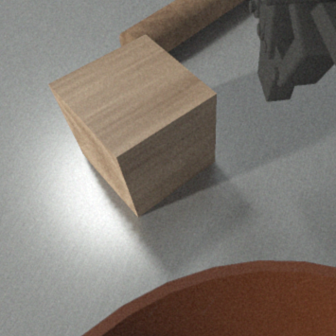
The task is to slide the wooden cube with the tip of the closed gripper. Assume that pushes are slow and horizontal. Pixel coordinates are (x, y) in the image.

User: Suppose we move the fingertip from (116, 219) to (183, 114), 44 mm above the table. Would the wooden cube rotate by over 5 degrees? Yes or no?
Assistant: Yes

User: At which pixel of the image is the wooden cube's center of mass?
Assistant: (141, 127)

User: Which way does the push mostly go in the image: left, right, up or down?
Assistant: up
